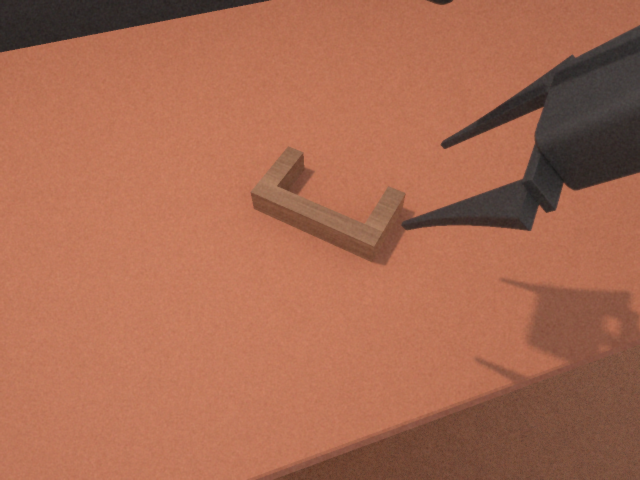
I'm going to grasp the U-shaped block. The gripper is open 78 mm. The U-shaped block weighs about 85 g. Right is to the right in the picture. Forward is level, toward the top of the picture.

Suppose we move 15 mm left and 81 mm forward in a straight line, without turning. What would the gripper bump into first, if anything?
Nothing
